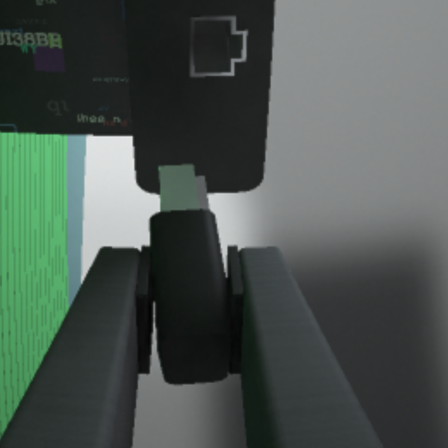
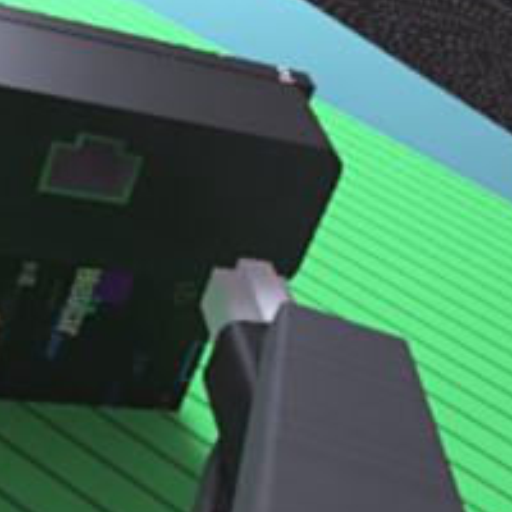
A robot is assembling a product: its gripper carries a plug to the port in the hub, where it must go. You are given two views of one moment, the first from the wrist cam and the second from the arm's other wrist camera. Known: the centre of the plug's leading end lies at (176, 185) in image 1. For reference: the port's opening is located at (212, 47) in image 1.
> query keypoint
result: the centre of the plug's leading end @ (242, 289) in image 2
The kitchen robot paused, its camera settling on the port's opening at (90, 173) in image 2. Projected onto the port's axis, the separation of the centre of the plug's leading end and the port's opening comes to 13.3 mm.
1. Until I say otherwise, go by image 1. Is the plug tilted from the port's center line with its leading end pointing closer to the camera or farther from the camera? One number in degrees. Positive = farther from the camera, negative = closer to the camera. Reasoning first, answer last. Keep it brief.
Leading end at (176, 185)
30 mm back along its center line: (189, 305)
If it were straight, that would be at (177, 305)
The difference has a component of 0.7 px farther from the camera
At about 3.38 px/mm, that's 0.7 / 3.38 = 0.2 mm
Its rear end leans asin(0.2 / 30) = 0° that way
Final answer: 0

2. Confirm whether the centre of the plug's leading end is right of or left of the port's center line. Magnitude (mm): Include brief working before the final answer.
Leading end at (176, 185), port at (212, 47)
Gap along the axis ≈ 13.3 mm
Pushed straight in, it lands at (175, 143)
Its miss has a component of 41.3 px left
Scale that way ≈ 4.91 px/mm
Offset = 41.3 / 4.91 = 8.4 mm
Final answer: 8.4 mm left

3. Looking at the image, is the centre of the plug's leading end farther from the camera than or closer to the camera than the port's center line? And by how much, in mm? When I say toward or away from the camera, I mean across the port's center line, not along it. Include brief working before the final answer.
Image 1: leading end at (176, 185), port at (212, 47)
Image 2: leading end at (242, 289), port at (90, 173)
Let g be the gap along the axis, d the offset away from image 1's camera, and s the offset to the right in image 1
s ≈ -8.4 mm
In image 1 it looks 27.2 mm out along the axis: 0.52 g + 0.85 d + 0.05 s = 27.2
In image 2 it looks 19.7 mm across the axis (right is positive): 0.93 d + 0.36 s = 19.7
Solving: g = 13.2 mm, d = 24.4 mm
Final answer: 24.4 mm farther

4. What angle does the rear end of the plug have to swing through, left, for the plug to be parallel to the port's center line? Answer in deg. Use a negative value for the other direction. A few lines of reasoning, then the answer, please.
Leading end at (176, 185)
30 mm back along its center line: (189, 305)
If it were straight, that would be at (177, 305)
The difference has a component of 12.4 px right
At about 6.19 px/mm, that's 12.4 / 6.19 = 2.0 mm
Its rear end leans asin(2.0 / 30) = 4° that way, so its leading end points left
Final answer: 4

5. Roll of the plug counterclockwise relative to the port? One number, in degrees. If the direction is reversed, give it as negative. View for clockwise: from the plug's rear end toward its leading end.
0
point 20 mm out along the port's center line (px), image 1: (219, 107)
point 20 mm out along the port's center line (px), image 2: (102, 257)
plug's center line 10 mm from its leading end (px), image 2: (260, 332)
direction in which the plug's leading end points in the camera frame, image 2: [-0.29, -0.38, 0.88]
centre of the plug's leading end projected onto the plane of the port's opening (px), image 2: (225, 236)
